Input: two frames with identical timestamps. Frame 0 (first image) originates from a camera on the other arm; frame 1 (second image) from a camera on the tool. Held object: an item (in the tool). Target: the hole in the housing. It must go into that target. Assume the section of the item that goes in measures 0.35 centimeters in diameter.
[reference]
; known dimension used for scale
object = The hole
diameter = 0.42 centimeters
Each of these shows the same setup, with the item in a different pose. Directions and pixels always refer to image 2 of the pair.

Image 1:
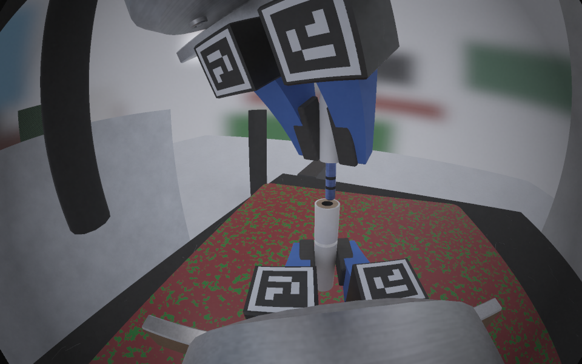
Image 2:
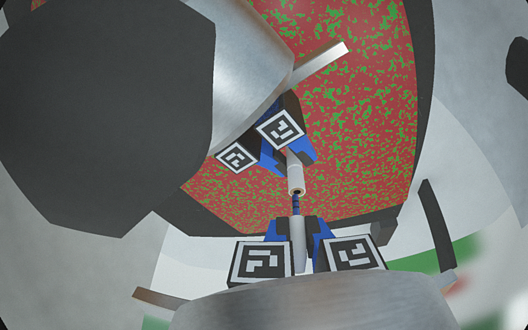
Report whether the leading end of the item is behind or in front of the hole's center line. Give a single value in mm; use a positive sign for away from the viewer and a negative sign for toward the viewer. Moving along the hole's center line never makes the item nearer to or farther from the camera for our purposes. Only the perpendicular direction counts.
-0.4
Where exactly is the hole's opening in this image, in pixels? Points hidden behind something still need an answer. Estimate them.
(297, 192)

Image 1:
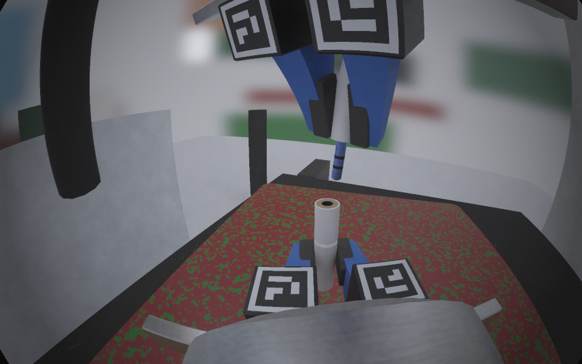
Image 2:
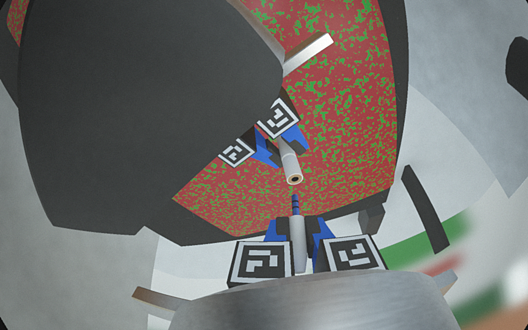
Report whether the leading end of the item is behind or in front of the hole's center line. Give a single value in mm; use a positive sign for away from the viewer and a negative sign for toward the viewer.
+1.5
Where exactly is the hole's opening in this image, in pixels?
(295, 179)

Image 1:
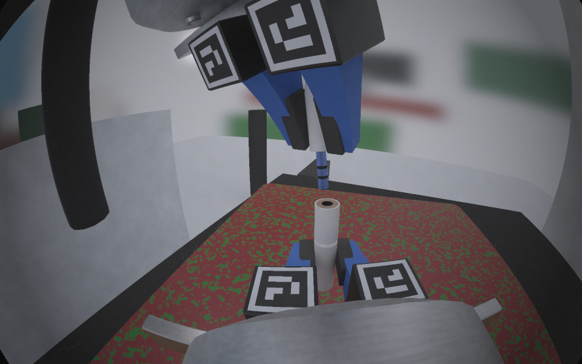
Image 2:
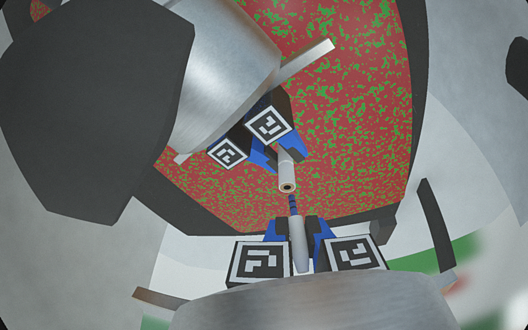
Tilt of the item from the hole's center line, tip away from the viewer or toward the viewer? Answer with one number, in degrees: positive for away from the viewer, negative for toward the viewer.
-1
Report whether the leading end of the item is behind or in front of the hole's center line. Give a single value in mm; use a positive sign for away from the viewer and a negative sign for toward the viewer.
+0.3
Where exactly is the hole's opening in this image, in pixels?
(287, 187)
